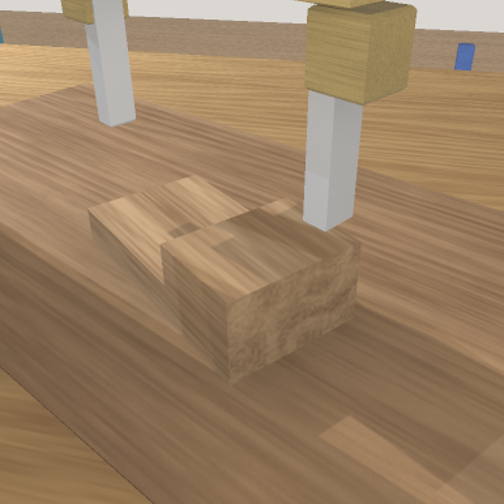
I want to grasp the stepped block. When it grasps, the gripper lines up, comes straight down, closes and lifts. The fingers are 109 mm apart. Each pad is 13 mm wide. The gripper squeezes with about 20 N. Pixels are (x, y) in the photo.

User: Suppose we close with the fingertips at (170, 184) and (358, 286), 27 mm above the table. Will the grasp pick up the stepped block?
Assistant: Yes.
